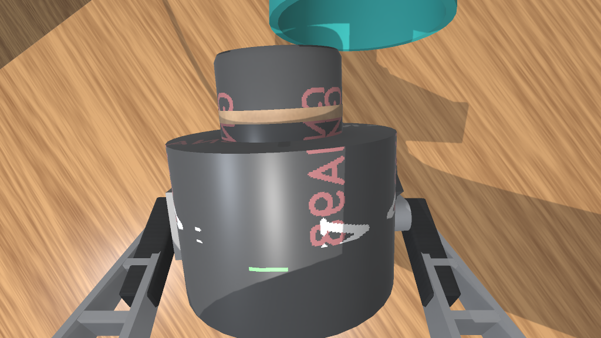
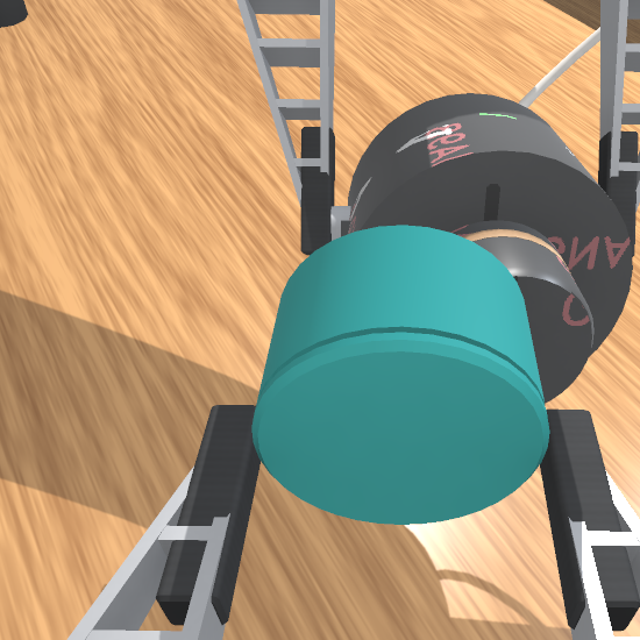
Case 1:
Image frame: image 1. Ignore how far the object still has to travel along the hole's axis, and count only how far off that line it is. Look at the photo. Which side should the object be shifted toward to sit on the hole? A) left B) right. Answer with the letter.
B
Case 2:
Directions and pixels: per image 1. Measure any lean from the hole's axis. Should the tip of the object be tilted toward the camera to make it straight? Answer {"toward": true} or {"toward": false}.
{"toward": false}
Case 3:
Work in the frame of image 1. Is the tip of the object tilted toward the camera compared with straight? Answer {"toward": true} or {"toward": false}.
{"toward": true}
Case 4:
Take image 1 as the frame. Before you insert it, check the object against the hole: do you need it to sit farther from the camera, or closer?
Closer
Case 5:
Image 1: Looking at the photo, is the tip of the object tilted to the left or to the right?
To the left.
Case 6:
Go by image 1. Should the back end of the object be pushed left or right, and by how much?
Left, 3°
